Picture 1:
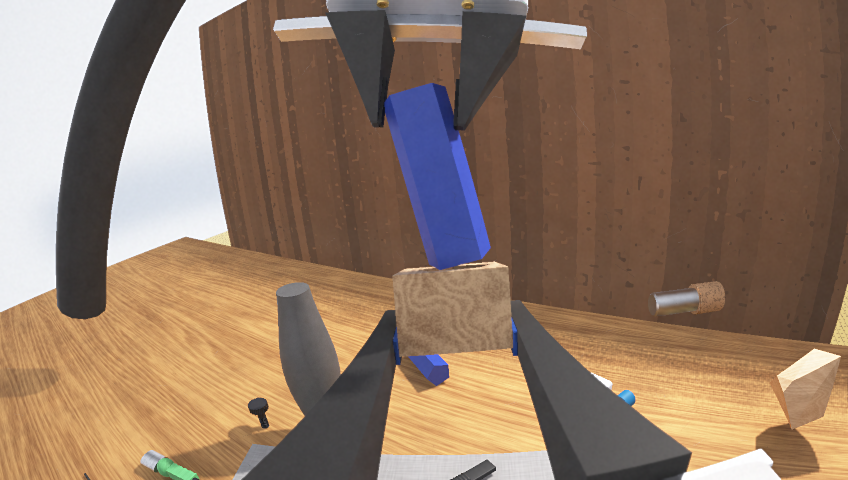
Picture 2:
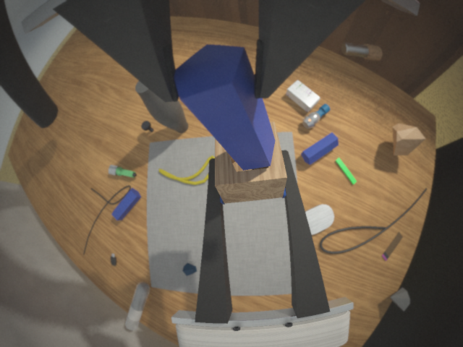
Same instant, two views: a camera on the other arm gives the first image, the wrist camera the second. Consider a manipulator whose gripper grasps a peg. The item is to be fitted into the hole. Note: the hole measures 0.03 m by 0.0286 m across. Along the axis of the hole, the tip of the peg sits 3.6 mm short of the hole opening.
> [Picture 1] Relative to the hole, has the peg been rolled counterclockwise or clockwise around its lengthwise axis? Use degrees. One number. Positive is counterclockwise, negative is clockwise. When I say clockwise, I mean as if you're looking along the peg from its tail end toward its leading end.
-2
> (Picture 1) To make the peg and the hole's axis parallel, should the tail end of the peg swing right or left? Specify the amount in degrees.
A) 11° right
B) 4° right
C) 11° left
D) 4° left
A
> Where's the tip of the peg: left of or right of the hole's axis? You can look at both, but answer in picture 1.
right
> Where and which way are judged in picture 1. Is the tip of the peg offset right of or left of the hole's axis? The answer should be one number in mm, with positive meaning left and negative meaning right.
-3
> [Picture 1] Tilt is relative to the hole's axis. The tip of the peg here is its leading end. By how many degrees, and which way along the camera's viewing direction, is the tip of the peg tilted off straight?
10° away from the camera
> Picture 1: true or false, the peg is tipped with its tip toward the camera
false
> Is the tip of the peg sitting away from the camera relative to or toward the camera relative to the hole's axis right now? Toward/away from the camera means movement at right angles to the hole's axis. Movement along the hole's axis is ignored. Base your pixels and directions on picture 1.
toward
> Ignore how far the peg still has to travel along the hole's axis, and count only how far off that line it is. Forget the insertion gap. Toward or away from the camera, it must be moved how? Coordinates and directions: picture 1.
Away from the camera
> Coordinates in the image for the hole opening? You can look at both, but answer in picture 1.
(453,267)
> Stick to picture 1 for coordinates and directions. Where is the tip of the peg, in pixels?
(460,258)
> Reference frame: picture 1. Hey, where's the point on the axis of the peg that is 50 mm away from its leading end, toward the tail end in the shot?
(424,133)
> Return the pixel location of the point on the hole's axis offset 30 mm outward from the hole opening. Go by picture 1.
(447,192)
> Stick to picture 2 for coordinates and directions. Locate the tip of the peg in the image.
(254,150)
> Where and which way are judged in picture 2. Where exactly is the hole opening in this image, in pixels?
(250,151)
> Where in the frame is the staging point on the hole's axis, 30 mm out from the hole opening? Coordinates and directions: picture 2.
(245,116)
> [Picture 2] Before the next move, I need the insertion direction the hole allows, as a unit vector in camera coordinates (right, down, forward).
[0.15, 0.48, 0.86]
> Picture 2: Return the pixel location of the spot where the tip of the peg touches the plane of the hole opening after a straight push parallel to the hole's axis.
(255,154)
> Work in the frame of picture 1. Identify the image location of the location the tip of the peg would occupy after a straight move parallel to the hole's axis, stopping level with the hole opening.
(460,267)
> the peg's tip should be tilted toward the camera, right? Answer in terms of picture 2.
yes
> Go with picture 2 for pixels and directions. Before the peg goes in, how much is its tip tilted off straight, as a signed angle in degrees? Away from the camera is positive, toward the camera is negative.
+10°
